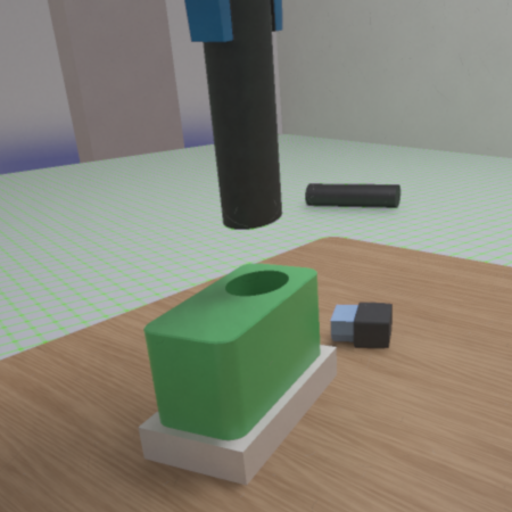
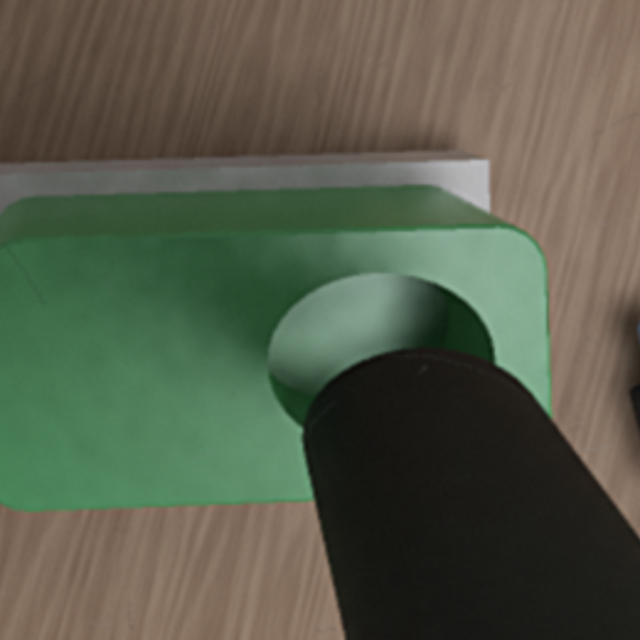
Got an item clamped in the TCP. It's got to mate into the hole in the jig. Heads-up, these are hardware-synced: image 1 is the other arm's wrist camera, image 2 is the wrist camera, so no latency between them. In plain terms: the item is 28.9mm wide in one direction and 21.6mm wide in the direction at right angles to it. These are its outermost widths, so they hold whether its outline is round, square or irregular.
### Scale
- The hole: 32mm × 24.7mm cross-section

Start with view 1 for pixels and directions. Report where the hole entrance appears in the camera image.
(257, 282)
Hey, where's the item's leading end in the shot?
(253, 217)
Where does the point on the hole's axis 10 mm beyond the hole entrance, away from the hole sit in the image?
(255, 259)
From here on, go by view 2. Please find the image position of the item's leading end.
(424, 438)
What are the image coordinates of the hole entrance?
(381, 362)
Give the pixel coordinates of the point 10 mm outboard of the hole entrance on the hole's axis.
(398, 383)
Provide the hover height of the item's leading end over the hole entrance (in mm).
28 mm
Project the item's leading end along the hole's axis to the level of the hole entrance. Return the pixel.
(373, 371)
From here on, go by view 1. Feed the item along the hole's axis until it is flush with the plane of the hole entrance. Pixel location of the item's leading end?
(258, 283)
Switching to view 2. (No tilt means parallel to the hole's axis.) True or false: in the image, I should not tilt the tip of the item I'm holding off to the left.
False
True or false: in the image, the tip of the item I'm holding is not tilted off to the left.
True
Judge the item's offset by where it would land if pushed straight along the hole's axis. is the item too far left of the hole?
yes
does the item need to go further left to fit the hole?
no
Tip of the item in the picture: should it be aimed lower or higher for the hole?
lower
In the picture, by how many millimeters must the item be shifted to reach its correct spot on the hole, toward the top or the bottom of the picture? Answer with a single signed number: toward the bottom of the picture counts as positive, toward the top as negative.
-1 mm
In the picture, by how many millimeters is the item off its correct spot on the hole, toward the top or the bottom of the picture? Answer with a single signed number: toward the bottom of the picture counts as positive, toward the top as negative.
+1 mm
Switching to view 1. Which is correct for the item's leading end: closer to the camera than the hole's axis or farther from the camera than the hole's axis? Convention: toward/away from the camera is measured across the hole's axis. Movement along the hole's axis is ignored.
Closer
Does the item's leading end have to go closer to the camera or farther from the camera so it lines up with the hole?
Farther
